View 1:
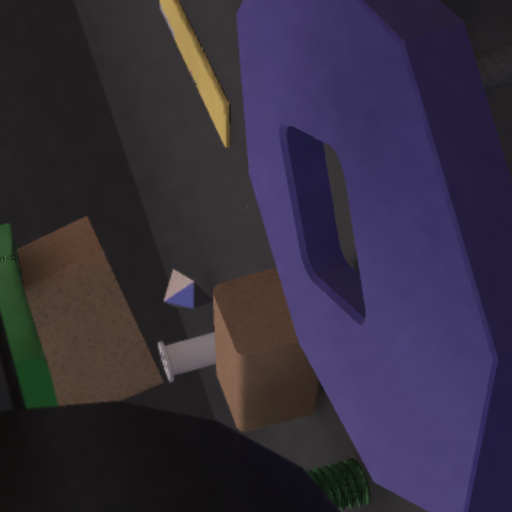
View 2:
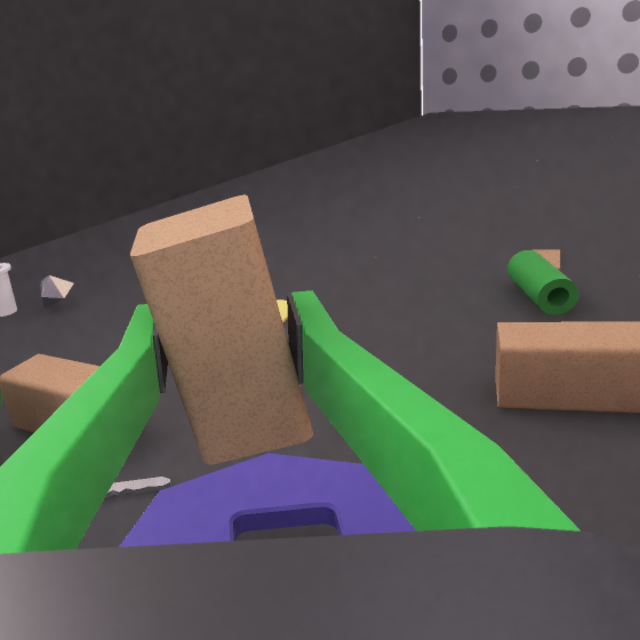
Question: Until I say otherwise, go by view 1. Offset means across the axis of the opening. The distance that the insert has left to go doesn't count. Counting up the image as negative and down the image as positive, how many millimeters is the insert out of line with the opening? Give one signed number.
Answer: +3 mm
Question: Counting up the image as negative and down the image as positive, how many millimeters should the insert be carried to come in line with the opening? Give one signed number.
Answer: -3 mm
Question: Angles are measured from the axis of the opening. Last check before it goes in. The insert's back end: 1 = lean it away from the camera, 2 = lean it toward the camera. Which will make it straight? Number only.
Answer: 2
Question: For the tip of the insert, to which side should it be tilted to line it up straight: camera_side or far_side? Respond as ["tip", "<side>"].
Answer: ["tip", "far_side"]
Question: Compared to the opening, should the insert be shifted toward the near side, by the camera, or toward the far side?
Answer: Toward the near side, 6 mm.
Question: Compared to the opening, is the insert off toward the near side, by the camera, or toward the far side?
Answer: Toward the far side, 6 mm.
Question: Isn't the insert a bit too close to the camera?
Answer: No
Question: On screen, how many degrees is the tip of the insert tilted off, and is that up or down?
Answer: 8°, up
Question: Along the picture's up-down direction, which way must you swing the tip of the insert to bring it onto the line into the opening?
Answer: Downward
